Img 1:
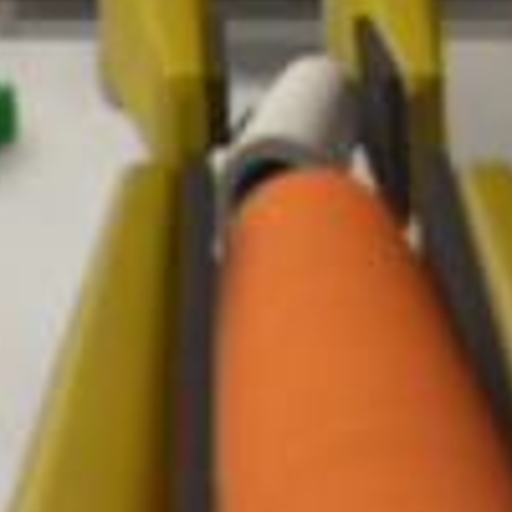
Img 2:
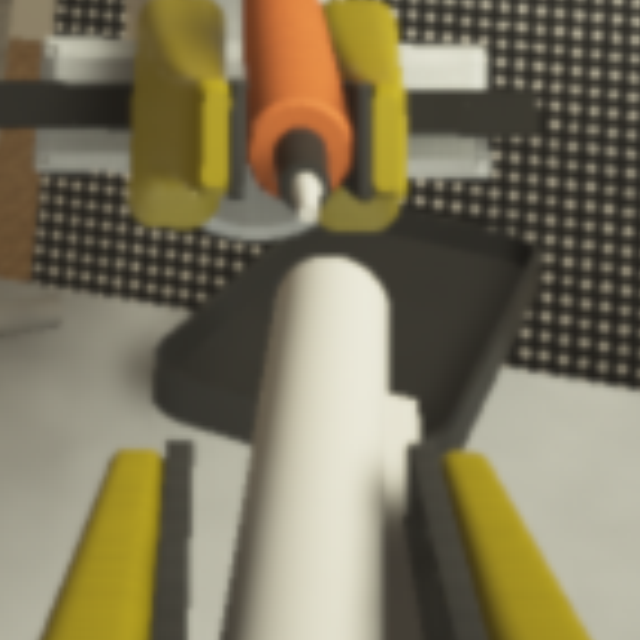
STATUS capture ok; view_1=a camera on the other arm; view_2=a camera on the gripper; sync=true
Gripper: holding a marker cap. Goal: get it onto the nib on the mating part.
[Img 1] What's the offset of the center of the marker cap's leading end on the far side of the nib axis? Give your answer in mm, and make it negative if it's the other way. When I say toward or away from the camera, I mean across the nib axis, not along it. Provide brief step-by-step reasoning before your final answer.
Img 1: leading end at [273, 211], nib at [301, 220]
Img 2: leading end at [331, 307], nib at [308, 213]
Let g be the gap along the axis, d the offset away from img 1's camera, and s the offset to the right in img 1
s ≈ -1.8 mm
In img 1 it looks 1.0 mm out along the axis: 0.26 g - 0.97 d - 0.03 s = 1.0
In img 2 it looks 7.8 mm out along the axis: 0.48 g + 0.82 d - 0.32 s = 7.8
Solving: g = 11.5 mm, d = 2.1 mm
Answer: 2.1
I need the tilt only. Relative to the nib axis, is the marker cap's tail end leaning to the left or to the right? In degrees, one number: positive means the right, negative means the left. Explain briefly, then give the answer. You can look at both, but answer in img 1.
Leading end at [273, 211]
50 mm back along its center line: [317, 111]
If it were straight, that would be at [251, 77]
The difference has a component of 58.5 px to the right
At about 9.01 px/mm, that's 58.5 / 9.01 = 6.5 mm
Its tail end leans asin(6.5 / 50) = 7° that way, so its leading end points to the left
Answer: 7
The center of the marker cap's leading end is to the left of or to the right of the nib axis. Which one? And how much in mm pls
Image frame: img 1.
Left, 1.8 mm
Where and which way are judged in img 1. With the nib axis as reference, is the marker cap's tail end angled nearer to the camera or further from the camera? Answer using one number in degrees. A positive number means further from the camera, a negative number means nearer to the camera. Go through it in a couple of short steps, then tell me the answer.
Leading end at [273, 211]
50 mm back along its center line: [317, 111]
If it were straight, that would be at [251, 77]
The difference has a component of 47.8 px further from the camera
At about 10.42 px/mm, that's 47.8 / 10.42 = 4.6 mm
Its tail end leans asin(4.6 / 50) = 5° that way, so its leading end points nearer to the camera
Answer: 5
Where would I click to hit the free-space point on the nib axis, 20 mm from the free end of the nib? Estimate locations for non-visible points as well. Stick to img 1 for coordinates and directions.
[284, 146]
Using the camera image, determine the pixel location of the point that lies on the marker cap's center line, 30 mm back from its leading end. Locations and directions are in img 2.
[303, 617]
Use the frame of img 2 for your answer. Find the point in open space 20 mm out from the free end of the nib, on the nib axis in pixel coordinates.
[324, 340]
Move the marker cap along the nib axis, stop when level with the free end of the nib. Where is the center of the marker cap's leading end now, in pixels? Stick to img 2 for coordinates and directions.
[321, 236]
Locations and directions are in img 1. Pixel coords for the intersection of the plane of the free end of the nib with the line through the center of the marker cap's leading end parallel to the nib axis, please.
[281, 263]
